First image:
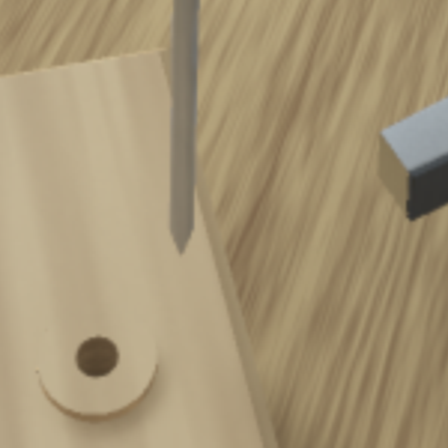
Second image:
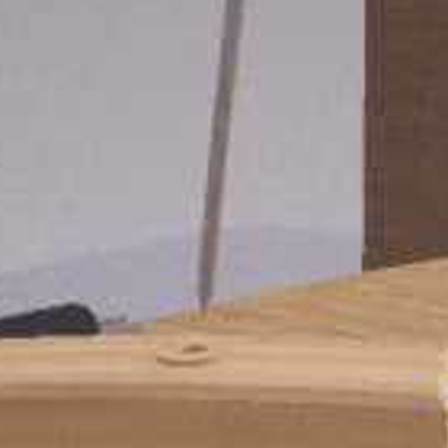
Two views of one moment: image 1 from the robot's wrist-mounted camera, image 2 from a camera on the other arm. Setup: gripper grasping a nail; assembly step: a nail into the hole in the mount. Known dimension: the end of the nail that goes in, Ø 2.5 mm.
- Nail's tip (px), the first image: (180, 254)
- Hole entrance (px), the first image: (97, 356)
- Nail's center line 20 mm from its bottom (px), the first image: (183, 106)
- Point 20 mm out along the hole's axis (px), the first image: (90, 239)
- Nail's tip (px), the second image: (203, 317)
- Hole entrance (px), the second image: (193, 349)
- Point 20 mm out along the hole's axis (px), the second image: (187, 225)
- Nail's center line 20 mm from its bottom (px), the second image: (215, 183)
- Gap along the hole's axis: 8 mm
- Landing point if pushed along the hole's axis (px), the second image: (205, 366)
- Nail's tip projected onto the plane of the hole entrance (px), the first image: (181, 296)
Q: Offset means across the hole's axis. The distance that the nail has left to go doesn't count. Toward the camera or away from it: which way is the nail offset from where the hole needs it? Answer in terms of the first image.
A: Away
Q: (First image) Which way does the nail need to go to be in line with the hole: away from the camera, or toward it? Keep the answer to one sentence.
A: It needs to go toward the camera.
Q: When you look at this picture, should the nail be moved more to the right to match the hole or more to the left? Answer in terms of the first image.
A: left
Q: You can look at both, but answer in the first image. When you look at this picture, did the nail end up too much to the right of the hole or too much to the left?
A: right
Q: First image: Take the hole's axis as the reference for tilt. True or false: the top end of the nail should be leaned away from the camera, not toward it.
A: False
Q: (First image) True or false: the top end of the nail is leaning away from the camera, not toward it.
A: True
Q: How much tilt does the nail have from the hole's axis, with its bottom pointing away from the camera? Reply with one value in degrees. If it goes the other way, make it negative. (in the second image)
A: 5
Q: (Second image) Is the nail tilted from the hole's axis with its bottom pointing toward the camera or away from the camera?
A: Away
